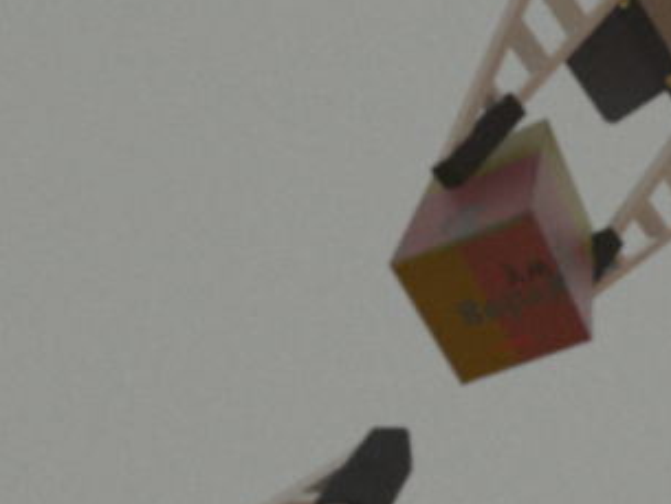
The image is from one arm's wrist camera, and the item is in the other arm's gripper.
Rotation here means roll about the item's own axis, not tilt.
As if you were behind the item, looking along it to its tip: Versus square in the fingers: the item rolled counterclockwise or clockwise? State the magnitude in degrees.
Counterclockwise, 14.4°

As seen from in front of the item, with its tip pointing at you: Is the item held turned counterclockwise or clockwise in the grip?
Clockwise
